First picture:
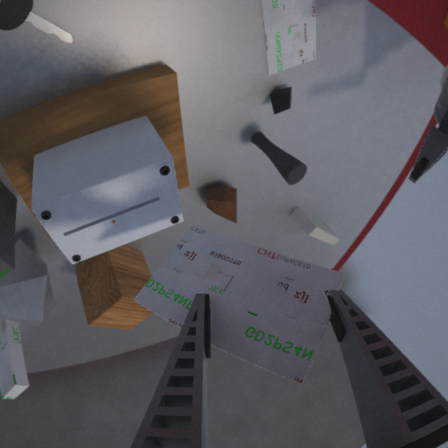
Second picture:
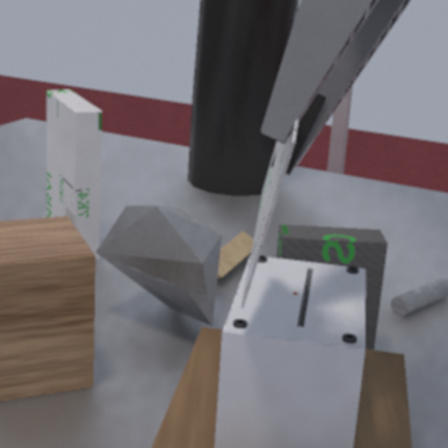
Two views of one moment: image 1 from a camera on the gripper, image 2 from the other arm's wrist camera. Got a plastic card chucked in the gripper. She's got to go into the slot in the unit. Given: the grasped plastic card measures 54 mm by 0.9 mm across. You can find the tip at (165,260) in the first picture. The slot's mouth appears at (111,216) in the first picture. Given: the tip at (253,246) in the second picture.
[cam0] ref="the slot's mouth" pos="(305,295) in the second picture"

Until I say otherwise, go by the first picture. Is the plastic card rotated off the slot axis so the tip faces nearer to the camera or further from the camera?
further
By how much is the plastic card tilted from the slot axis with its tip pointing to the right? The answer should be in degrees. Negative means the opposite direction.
-31
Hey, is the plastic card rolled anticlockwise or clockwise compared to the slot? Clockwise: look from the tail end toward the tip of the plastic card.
anticlockwise
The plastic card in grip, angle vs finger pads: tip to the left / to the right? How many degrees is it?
56° left
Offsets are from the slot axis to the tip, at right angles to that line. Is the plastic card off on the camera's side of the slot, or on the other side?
the other side
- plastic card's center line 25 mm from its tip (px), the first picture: (204,278)
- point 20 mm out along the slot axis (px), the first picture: (120,245)
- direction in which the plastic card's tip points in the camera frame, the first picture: [-0.84, -0.22, 0.49]
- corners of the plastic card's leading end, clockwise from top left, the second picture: (262,192), (264,193), (243,305), (241,304)
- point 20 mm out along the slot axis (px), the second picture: (310,247)
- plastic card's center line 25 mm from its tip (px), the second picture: (266,204)
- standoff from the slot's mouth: 24.7 mm
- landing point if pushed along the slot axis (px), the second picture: (248,307)
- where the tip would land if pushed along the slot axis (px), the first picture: (150,227)
